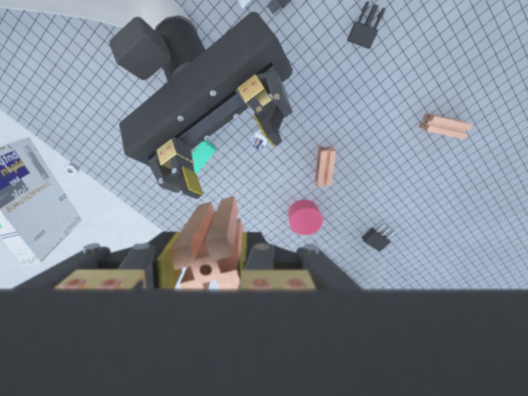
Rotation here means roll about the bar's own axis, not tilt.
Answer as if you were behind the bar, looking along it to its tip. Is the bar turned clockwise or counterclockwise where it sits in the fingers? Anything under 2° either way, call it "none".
Counterclockwise
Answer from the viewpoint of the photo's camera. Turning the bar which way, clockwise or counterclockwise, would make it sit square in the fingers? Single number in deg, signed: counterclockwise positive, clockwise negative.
-15
